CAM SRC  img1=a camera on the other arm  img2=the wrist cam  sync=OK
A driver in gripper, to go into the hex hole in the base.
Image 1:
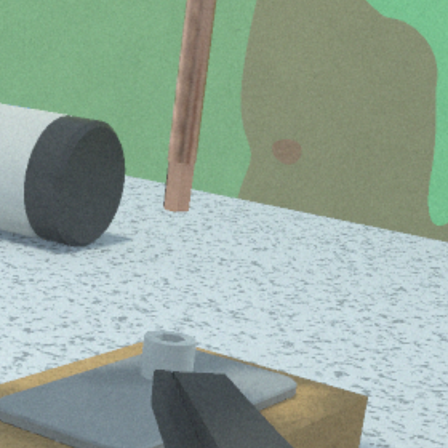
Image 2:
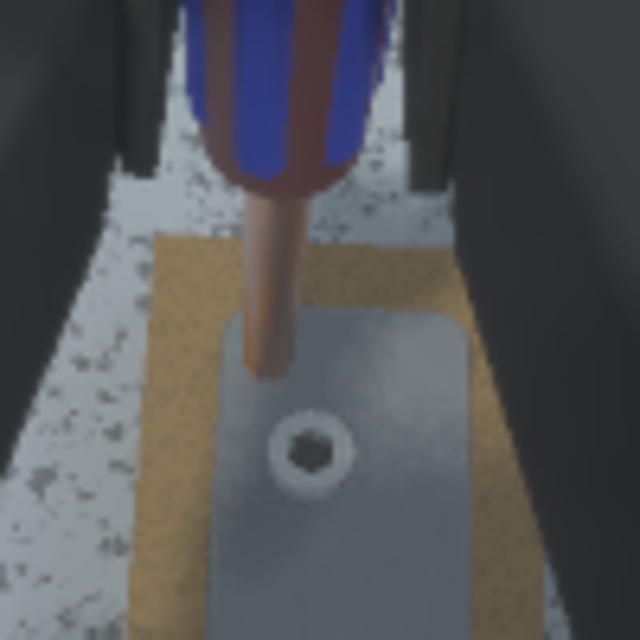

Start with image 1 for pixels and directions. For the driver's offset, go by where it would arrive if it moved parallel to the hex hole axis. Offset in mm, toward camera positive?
-8.3 mm

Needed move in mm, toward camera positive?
8.3 mm

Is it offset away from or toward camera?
Away

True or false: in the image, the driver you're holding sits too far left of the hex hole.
True
